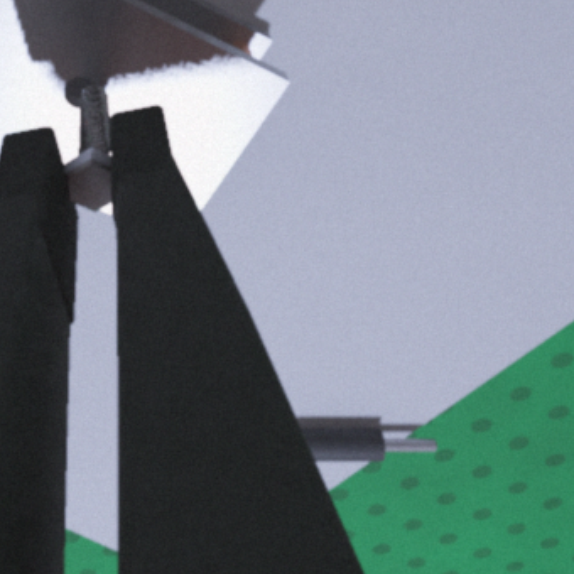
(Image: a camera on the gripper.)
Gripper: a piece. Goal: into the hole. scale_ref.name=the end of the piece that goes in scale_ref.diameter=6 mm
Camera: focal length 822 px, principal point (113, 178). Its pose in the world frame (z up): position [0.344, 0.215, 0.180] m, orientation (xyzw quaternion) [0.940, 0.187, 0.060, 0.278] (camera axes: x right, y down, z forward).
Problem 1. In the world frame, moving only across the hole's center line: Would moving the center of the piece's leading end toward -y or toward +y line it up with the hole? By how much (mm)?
-y, 1.6 mm
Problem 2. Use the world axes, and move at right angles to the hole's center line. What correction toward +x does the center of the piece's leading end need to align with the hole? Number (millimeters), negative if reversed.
-2.5
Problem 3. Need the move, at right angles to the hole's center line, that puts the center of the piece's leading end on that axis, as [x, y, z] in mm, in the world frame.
[-2.5, -1.6, 0.0]
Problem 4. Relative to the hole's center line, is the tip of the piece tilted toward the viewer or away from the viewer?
away
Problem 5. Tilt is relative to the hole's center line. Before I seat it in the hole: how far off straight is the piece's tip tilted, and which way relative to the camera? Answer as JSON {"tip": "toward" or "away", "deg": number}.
{"tip": "away", "deg": 2}
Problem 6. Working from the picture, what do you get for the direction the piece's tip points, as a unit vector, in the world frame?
[0.01, -0.03, -1.00]
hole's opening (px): (81, 93)
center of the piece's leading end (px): (94, 97)
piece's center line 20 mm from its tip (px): (93, 144)
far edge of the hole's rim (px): (80, 109)
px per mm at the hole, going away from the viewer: 4.3
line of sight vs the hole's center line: 27 degrees
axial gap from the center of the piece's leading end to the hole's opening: 3.1 mm
